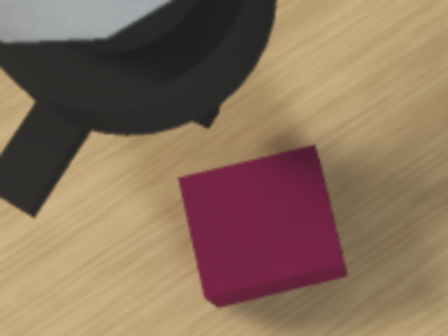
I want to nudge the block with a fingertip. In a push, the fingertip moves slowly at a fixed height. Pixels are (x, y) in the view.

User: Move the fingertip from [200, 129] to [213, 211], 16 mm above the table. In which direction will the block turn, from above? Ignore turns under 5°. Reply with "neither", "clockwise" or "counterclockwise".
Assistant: counterclockwise
